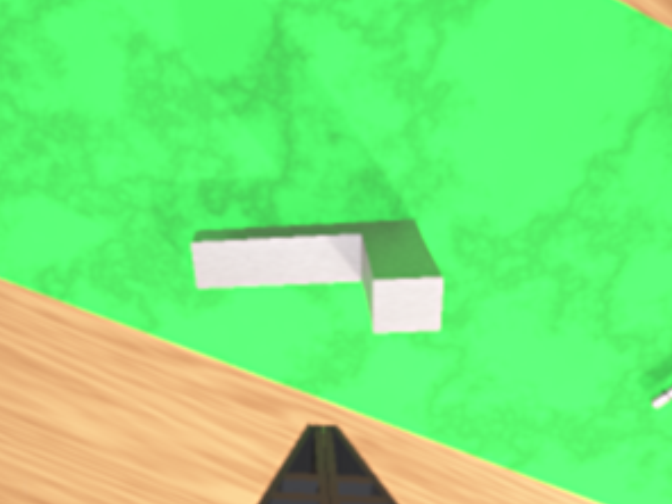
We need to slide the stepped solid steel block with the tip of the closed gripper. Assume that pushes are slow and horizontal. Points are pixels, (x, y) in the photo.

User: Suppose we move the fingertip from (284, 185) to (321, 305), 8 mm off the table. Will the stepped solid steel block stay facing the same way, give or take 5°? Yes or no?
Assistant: No
